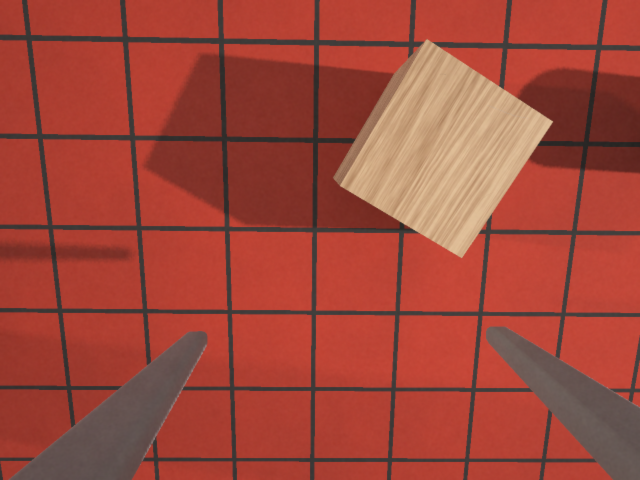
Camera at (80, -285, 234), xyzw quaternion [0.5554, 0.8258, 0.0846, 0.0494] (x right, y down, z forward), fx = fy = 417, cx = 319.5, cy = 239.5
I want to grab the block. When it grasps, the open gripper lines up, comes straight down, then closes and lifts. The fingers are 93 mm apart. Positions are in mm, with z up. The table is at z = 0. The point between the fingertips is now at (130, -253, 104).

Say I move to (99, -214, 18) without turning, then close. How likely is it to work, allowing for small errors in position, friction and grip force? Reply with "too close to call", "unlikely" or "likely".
unlikely

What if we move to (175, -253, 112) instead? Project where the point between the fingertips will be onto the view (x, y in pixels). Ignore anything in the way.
(297, 460)

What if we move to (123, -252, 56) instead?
(345, 276)

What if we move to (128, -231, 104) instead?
(409, 352)

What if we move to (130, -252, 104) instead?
(348, 336)

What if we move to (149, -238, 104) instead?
(364, 396)

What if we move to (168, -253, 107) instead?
(304, 435)

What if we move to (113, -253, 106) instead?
(368, 292)

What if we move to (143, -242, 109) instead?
(364, 387)
